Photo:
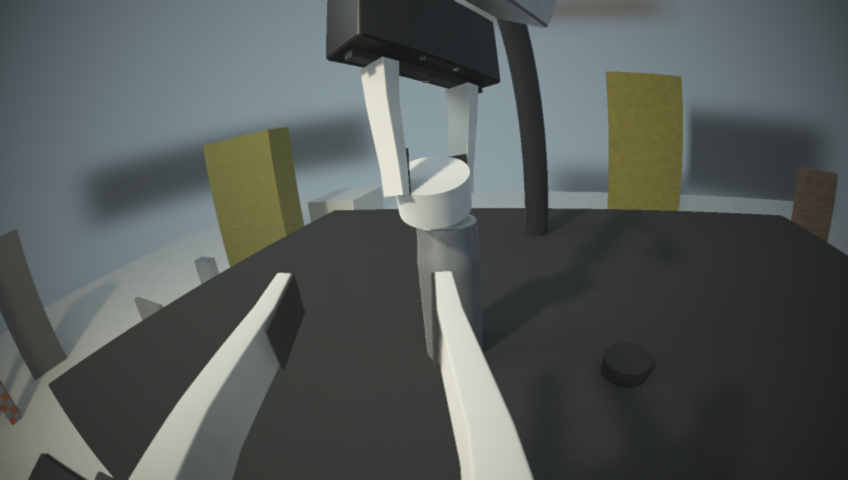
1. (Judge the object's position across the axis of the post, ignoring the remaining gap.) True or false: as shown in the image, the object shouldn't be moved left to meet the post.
True

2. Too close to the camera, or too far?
Too close.

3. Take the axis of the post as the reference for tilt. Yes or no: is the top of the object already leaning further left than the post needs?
yes

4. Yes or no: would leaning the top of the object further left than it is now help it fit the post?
no

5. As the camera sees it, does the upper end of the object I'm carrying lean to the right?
No

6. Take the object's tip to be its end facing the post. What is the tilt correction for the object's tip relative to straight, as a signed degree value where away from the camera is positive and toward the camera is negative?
-21°

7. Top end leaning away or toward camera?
toward

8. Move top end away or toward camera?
away
